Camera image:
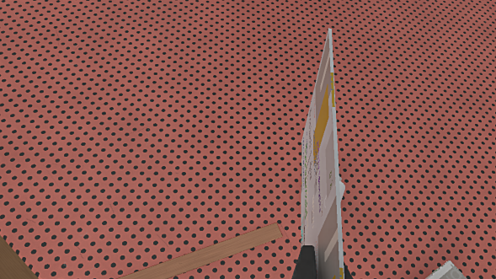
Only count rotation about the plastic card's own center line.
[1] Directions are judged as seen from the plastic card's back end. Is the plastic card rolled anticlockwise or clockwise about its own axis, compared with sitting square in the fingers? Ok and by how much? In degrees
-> clockwise, 8 deg
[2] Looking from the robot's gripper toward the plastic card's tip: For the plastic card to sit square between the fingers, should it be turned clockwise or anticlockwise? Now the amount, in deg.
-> anticlockwise, 8 deg
